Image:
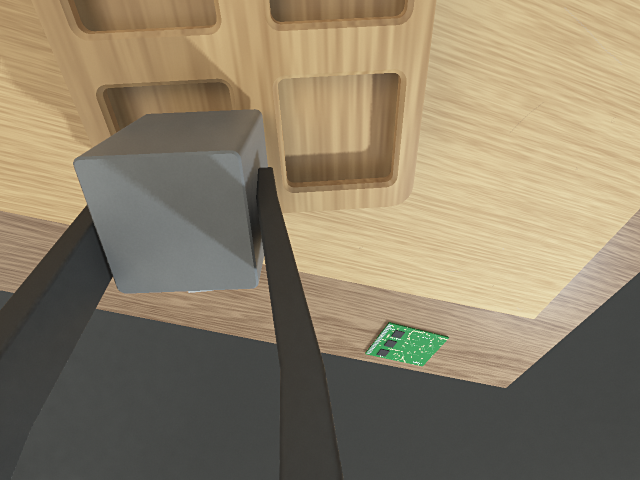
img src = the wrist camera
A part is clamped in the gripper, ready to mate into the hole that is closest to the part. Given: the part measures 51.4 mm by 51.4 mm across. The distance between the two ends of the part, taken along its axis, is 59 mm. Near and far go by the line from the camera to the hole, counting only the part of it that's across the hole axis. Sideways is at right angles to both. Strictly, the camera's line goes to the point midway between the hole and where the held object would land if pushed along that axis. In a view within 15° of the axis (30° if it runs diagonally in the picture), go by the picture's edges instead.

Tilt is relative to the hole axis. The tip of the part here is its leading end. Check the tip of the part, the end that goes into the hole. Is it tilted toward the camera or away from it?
Away from it
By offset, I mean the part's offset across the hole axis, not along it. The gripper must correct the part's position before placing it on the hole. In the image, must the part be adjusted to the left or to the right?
To the left
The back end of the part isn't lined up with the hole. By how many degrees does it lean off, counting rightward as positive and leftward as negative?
-6.5°
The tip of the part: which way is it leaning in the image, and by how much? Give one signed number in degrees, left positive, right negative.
-6.5°
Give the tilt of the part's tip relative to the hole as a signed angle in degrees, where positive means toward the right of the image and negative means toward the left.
+6.5°
